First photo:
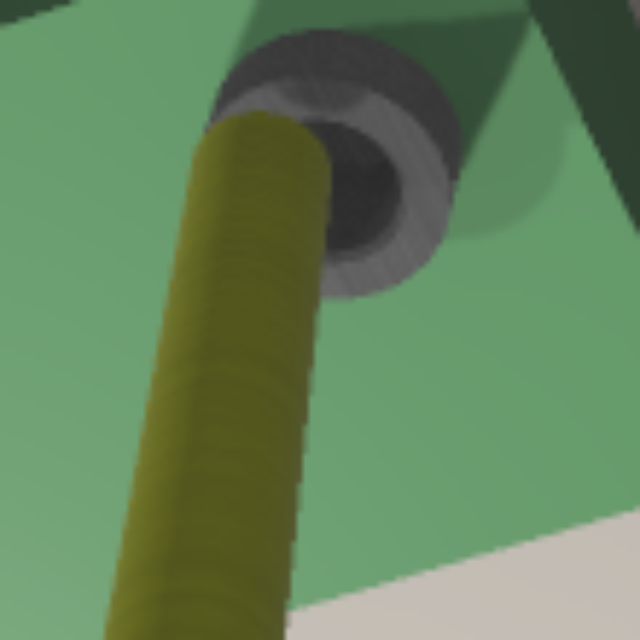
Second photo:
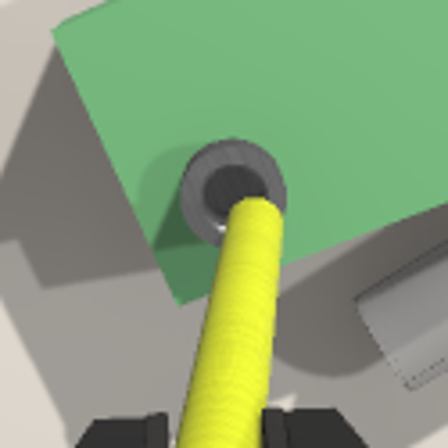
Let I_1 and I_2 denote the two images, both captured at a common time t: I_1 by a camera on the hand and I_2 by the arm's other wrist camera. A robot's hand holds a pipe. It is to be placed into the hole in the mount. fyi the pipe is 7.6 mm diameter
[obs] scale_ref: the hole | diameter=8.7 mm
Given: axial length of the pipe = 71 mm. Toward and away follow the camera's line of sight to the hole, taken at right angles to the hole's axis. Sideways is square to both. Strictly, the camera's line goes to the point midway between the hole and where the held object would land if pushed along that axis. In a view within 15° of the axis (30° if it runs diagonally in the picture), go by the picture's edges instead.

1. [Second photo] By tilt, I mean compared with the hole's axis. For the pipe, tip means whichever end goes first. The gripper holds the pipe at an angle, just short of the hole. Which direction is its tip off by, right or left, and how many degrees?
Right, 6 degrees
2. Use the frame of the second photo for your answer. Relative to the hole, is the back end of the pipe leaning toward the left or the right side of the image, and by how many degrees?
Toward the left side, 6 degrees
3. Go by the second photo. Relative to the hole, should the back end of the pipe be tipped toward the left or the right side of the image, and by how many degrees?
Toward the right side, 6 degrees
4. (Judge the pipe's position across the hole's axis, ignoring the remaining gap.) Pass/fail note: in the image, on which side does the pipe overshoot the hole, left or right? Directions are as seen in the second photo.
Right
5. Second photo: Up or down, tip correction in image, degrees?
Down 3°
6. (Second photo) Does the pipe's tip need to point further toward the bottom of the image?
Yes
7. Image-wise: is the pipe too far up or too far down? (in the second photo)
Too far down
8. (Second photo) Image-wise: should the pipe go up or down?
Up
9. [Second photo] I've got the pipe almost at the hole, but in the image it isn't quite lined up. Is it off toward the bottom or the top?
bottom
